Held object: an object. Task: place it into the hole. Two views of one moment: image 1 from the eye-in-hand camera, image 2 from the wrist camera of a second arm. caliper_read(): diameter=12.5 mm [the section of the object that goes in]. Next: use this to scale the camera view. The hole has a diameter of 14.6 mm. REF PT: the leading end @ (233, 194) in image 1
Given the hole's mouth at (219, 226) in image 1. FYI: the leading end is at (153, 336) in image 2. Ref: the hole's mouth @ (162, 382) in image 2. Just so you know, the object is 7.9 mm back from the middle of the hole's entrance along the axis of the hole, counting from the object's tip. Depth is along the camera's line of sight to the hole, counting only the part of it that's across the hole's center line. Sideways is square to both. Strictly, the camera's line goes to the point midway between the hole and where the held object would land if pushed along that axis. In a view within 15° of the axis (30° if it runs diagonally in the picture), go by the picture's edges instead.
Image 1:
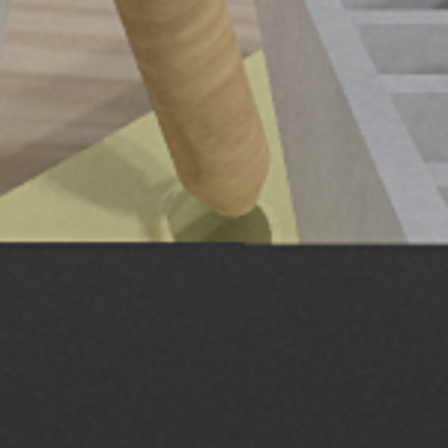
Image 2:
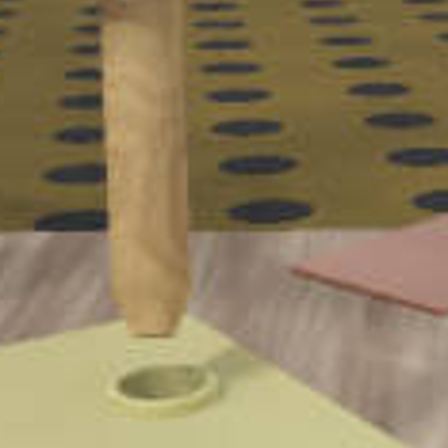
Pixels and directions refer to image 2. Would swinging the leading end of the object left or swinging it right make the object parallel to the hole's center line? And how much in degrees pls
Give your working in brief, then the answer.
Leading end at (153, 336)
50 mm back along its center line: (141, 17)
If it were straight, that would be at (116, 8)
The difference has a component of 24.0 px right
At about 6.81 px/mm, that's 24.0 / 6.81 = 3.5 mm
Its top leans asin(3.5 / 50) = 4° that way, so its leading end points left
So: 4° right
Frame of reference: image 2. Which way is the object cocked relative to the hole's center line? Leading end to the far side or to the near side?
Near side
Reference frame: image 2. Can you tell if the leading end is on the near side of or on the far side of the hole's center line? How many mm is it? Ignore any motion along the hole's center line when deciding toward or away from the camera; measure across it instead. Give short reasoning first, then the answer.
Image 2: leading end at (153, 336), hole at (162, 382)
Image 1: leading end at (233, 194), hole at (219, 226)
Let g be the gap along the axis, d the offset away from image 2's camera, and s the offset to the right in image 2
s ≈ -0.6 mm
In image 2 it looks 7.5 mm out along the axis: 0.93 g + 0.37 d = 7.5
In image 1 it looks 0.2 mm across the axis (right is positive): -0.79 d - 0.62 s = 0.2
Solving: g = 8.0 mm, d = 0.2 mm
So: 0.2 mm to the far side
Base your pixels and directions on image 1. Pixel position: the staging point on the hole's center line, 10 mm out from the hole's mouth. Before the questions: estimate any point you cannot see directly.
(237, 180)
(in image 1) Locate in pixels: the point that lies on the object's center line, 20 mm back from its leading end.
(203, 102)
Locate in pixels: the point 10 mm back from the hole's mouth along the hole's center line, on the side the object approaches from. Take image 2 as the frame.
(156, 324)
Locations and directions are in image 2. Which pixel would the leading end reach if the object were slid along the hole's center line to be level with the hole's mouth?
(159, 382)
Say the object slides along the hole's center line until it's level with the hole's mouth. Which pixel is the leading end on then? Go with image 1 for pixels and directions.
(220, 230)
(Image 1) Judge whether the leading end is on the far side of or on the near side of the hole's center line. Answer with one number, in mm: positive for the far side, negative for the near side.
-0.6
